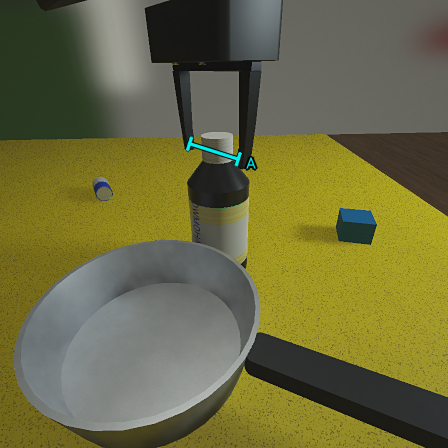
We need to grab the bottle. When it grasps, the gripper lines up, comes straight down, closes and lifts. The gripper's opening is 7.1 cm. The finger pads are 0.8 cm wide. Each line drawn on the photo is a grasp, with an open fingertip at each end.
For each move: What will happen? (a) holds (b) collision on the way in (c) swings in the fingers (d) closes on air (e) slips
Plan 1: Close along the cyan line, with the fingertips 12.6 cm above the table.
a
